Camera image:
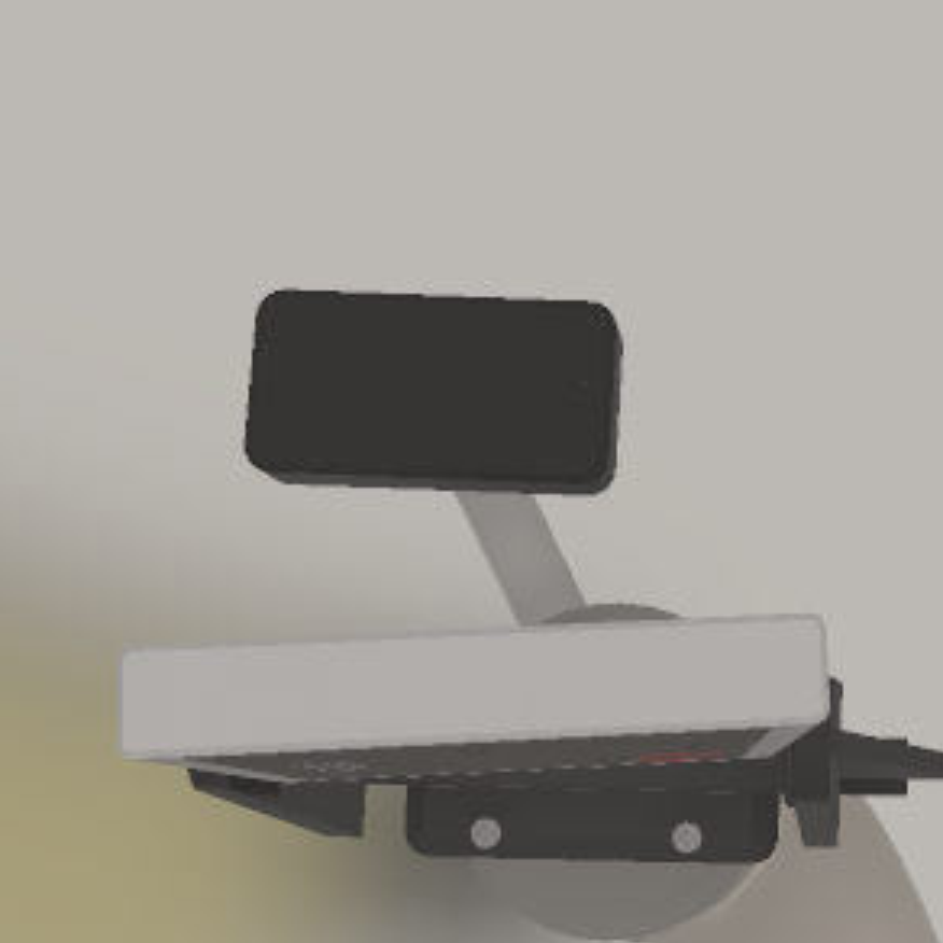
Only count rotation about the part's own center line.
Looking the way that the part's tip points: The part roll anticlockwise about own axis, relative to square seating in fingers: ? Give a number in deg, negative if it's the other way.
-4
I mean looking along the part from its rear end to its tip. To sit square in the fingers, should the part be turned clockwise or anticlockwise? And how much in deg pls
Anticlockwise, 4°
